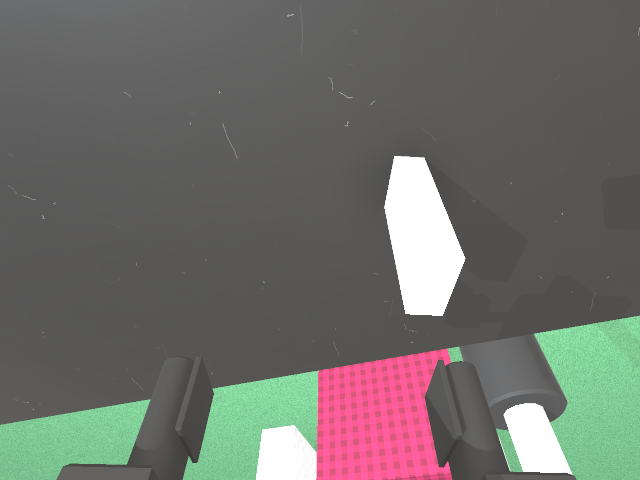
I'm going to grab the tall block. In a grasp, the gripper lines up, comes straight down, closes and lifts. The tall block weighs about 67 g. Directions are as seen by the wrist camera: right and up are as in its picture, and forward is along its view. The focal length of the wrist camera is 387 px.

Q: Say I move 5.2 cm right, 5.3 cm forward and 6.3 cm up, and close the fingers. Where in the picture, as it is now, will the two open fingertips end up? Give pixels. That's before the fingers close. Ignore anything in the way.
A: (353, 200) and (510, 202)

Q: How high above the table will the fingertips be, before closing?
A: 7.5 cm

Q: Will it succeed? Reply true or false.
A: false

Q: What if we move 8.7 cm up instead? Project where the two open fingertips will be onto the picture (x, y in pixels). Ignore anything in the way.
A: (208, 110) and (430, 114)

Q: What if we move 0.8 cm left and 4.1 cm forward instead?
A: (216, 342) and (384, 345)

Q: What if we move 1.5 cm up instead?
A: (208, 329) and (430, 333)
